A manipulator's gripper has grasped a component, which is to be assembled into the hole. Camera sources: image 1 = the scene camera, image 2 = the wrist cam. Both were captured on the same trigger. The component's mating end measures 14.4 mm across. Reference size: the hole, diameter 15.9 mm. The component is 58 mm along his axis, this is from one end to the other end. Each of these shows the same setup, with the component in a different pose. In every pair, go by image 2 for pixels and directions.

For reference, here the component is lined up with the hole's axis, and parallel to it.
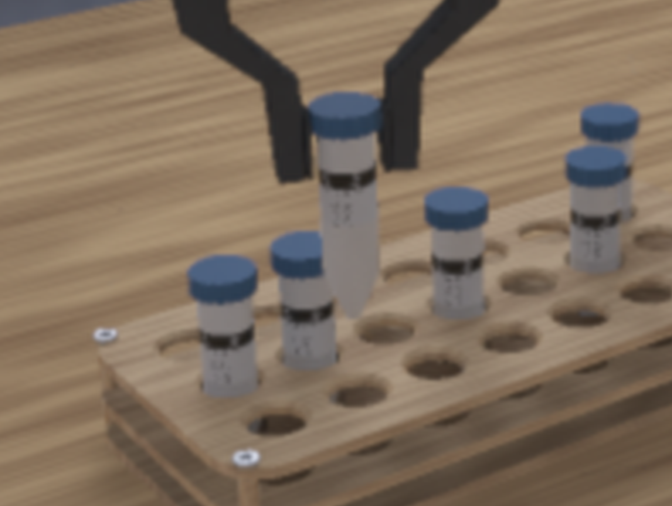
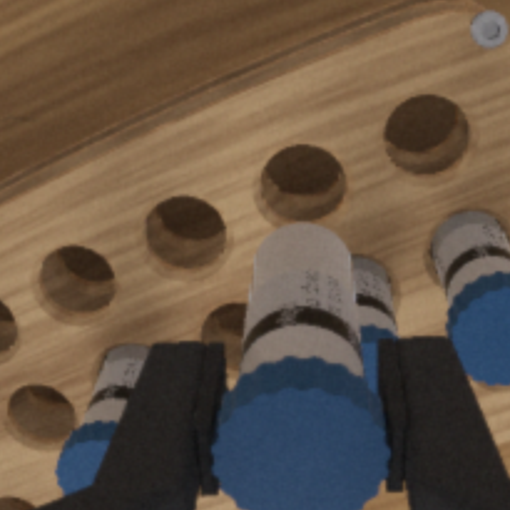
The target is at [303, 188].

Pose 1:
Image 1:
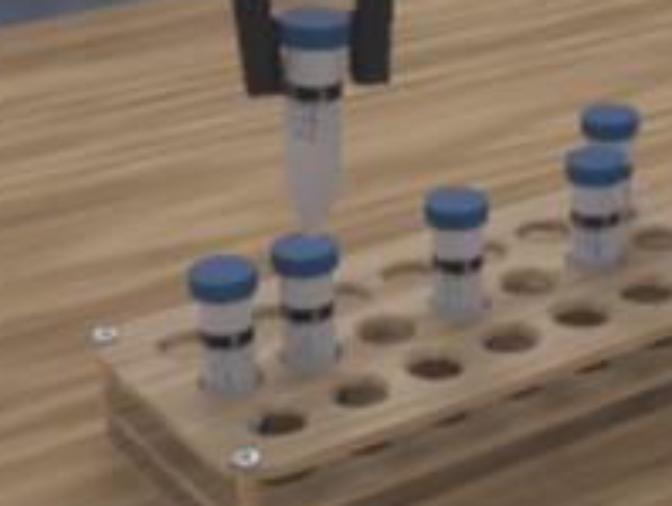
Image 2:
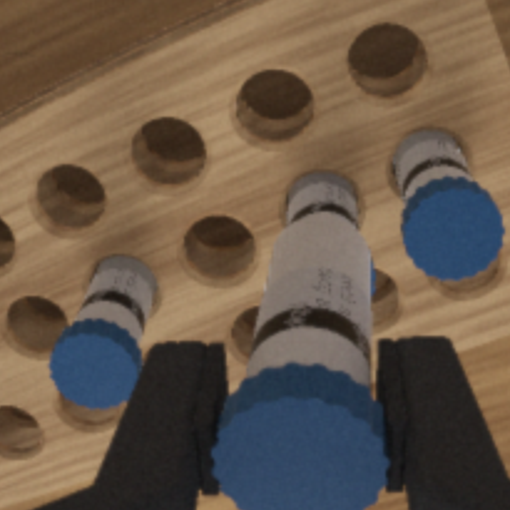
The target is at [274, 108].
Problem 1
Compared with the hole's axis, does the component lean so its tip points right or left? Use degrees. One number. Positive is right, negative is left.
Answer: 3.6

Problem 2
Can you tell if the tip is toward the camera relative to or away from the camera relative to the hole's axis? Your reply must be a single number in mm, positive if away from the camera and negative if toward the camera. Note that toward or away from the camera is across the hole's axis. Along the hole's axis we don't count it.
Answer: 5.5

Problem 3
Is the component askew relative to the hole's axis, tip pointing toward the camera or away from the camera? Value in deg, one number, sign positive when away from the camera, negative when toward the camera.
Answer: -0.2

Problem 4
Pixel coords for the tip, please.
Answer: [324, 223]

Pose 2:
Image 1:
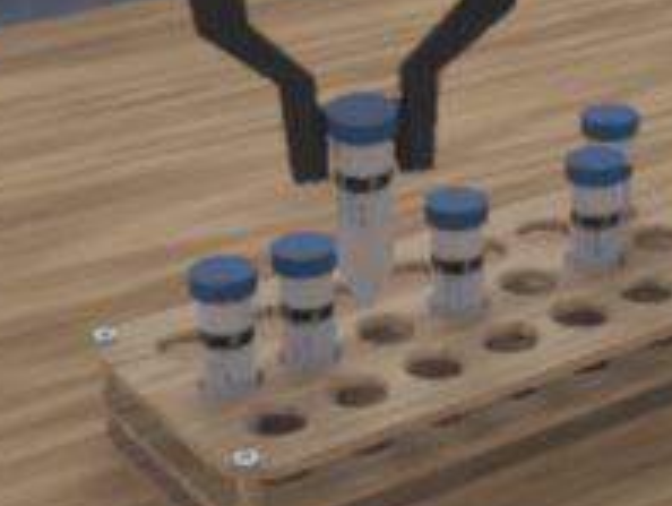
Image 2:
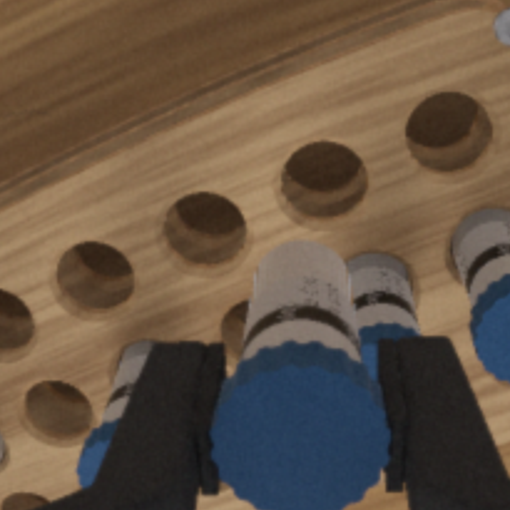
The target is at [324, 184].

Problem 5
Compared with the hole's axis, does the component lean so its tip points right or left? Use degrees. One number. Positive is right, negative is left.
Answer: -0.2

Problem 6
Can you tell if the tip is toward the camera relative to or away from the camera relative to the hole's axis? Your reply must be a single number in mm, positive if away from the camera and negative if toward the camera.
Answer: 4.5

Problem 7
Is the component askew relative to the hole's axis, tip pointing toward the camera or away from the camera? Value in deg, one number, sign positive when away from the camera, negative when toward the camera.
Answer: 7.0

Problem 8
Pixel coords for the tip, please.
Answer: [302, 258]
